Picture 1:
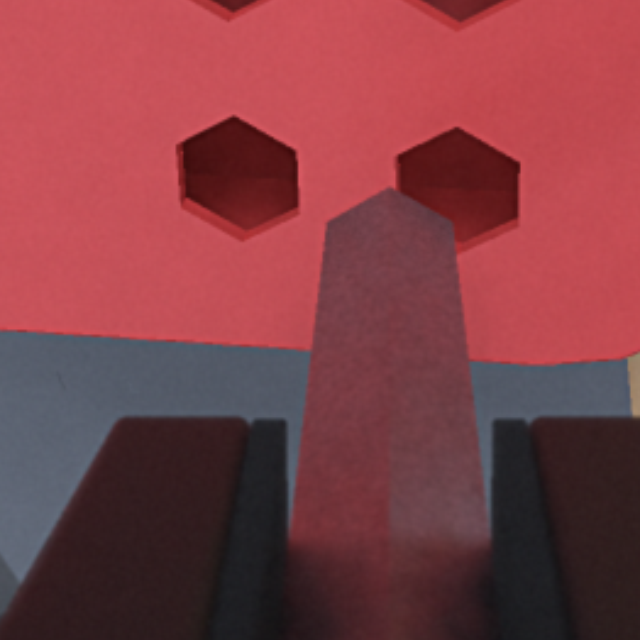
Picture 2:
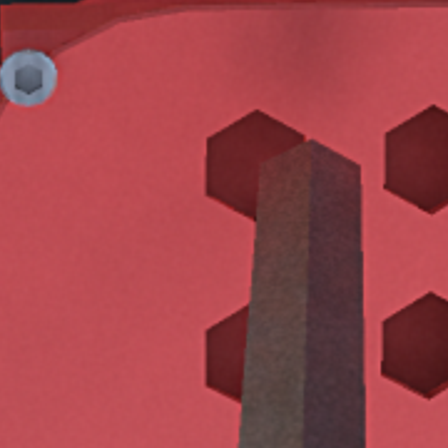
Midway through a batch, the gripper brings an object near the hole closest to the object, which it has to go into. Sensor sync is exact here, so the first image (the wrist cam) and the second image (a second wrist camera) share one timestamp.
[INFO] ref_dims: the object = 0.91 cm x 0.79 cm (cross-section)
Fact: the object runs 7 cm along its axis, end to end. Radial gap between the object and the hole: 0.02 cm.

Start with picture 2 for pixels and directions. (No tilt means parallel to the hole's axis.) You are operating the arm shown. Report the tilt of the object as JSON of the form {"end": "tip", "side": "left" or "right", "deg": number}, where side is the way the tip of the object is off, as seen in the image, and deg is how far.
{"end": "tip", "side": "right", "deg": 9}
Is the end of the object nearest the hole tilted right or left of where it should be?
right
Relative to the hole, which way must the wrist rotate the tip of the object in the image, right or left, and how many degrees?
Left, 9 degrees
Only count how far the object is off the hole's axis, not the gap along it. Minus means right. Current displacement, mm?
-3.1 mm
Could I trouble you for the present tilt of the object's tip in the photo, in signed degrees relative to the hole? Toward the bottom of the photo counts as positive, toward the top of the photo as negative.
-14°
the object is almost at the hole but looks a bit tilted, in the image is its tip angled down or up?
its tip is angled up.
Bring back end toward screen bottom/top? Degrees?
Toward screen top, 14°
